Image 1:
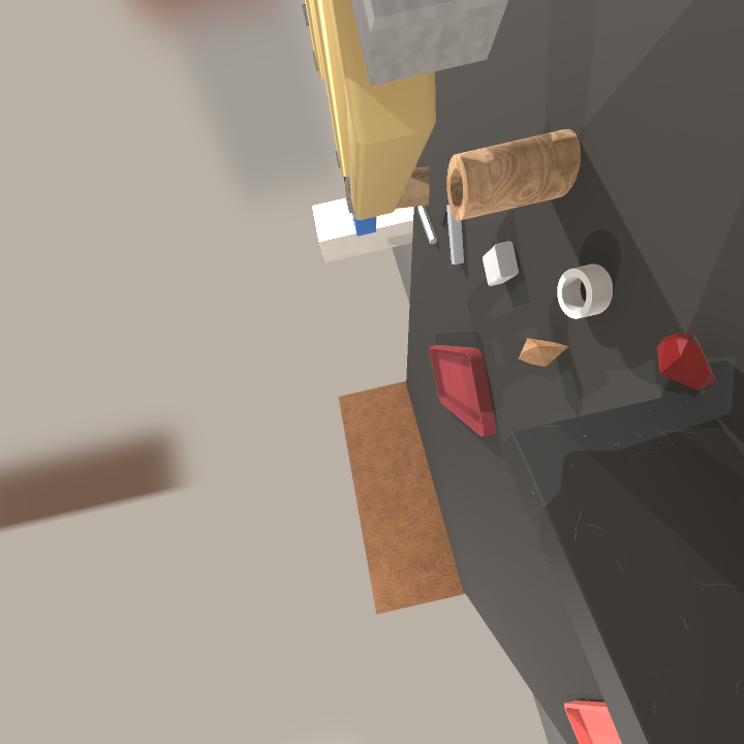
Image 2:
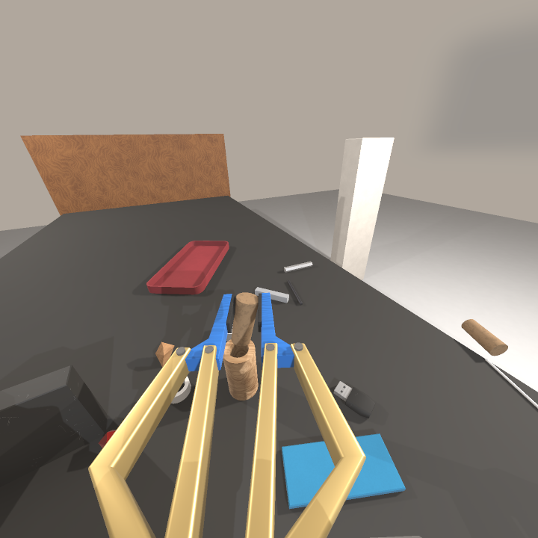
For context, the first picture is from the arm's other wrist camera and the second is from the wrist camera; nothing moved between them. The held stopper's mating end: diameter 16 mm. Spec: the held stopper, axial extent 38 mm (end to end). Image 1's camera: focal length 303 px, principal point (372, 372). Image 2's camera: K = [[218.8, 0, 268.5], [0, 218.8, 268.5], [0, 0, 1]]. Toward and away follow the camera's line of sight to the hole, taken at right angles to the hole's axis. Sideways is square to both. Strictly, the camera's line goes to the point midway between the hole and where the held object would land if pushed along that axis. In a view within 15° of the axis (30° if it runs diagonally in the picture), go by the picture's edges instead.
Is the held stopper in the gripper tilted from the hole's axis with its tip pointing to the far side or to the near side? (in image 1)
near side
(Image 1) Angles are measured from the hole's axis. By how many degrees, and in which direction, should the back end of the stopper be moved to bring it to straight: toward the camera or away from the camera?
13°, toward the camera
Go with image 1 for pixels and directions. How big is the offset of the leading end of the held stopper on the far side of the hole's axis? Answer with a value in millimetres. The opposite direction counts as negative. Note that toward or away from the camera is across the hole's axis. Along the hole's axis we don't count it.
0.0
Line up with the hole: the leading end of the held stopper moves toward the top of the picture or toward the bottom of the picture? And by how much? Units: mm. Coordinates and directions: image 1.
down, 3.6 mm
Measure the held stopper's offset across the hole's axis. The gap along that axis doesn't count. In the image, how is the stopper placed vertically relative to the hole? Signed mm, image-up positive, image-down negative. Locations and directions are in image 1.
+3.6 mm
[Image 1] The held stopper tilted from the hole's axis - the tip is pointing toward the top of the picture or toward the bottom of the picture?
down
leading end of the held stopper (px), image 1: (428, 186)
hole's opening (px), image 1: (456, 189)
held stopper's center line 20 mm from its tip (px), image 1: (385, 190)
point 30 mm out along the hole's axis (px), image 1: (394, 203)
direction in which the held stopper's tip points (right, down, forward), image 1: [0.99, -0.01, -0.13]
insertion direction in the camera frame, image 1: [0.97, -0.22, 0.00]
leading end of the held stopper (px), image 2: (240, 339)
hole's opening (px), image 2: (238, 349)
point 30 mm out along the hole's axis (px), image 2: (234, 321)
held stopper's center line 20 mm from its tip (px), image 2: (244, 318)
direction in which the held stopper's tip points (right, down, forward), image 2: [-0.18, 0.92, 0.36]
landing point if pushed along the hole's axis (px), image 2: (242, 350)
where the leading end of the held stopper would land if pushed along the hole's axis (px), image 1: (456, 180)
